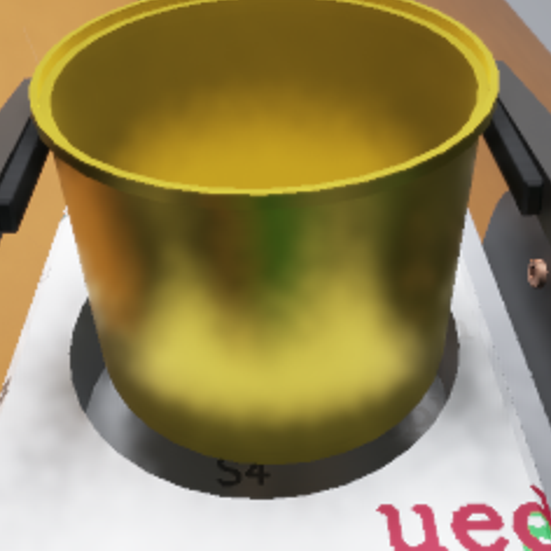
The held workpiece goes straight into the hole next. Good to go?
Yes. It's lined up and straight, so guide it straight in.
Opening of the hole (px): (263, 324)
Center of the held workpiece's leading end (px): (271, 316)
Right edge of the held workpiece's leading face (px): (439, 310)
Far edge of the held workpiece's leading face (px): (266, 214)
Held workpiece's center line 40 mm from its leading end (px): (263, 95)
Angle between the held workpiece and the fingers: 90°
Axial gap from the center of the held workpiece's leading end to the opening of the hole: 1.9 mm
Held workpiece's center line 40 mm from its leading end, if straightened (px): (263, 95)
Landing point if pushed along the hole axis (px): (272, 326)
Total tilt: 0°
